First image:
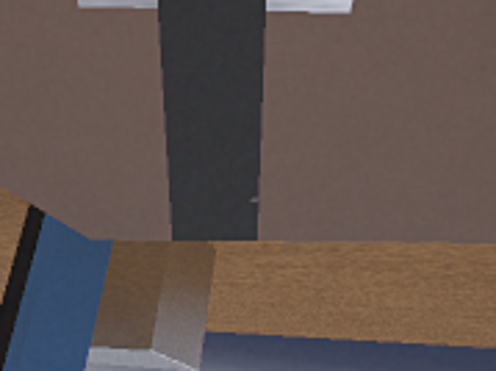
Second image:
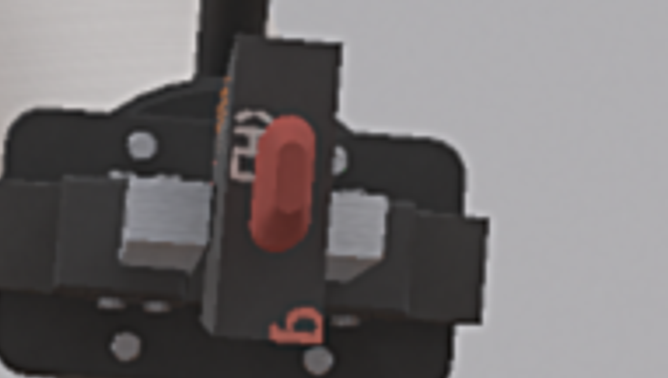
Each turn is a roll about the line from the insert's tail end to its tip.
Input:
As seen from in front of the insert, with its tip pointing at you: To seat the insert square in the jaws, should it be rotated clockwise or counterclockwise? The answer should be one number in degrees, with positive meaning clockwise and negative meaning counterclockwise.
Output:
0.0
